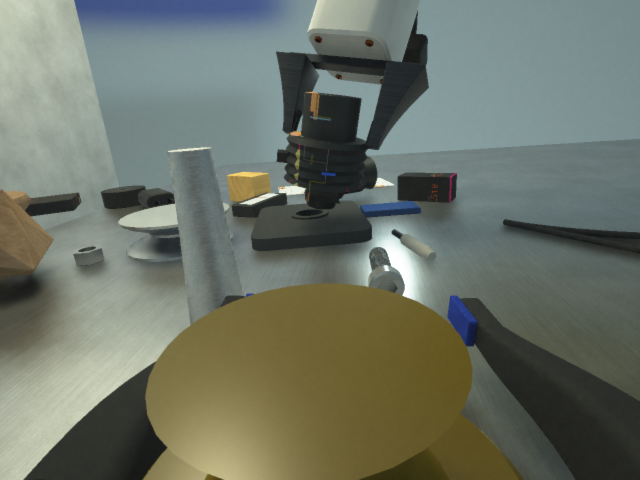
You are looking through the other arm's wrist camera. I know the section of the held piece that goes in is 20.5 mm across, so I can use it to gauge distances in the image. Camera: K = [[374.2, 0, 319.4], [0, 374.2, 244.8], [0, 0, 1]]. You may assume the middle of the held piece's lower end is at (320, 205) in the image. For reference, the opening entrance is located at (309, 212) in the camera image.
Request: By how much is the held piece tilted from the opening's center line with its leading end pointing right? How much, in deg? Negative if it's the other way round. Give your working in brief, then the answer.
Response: Leading end at (320, 205)
50 mm back along its center line: (328, 132)
If it were straight, that would be at (315, 131)
The difference has a component of 13.0 px right
At about 1.52 px/mm, that's 13.0 / 1.52 = 8.6 mm
Its back end leans asin(8.6 / 50) = 10° that way, so its leading end points left
Answer: -10
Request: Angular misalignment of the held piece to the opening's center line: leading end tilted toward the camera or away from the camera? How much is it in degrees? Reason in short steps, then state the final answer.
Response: If it were straight, the held piece would be seen about 78° from end-on
It's seen about 72° from end-on
Its back end leans 78 - 72 = 6° toward the camera, so its leading end points away from the camera
Answer: Away, 6°
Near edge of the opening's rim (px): (309, 215)
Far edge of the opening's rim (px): (309, 209)
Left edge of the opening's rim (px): (295, 213)
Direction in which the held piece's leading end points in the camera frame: [-0.11, 0.91, 0.40]
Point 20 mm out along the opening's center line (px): (307, 187)
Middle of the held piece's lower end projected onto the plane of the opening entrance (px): (321, 219)
